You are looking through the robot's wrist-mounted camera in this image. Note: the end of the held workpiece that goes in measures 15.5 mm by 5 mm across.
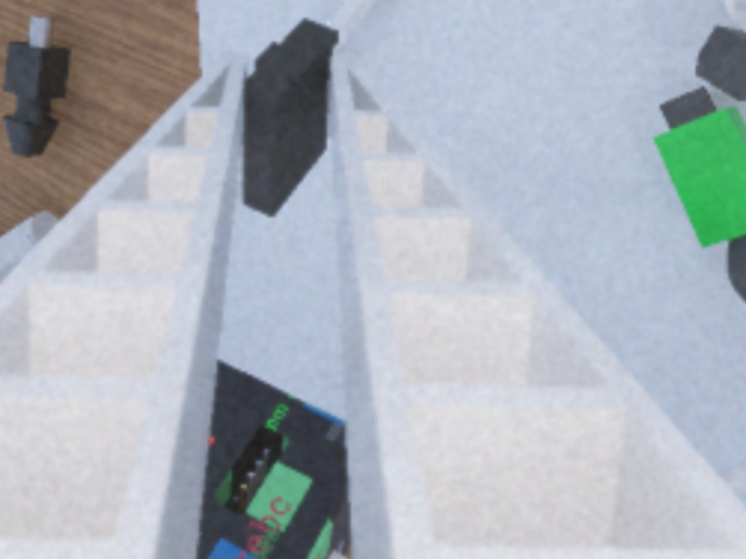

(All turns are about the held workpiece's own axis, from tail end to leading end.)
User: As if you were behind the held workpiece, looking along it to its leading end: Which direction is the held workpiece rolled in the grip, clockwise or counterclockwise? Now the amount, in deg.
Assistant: clockwise, 29°
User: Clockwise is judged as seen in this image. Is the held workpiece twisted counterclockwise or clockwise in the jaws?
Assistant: clockwise
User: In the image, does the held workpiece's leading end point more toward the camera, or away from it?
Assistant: away
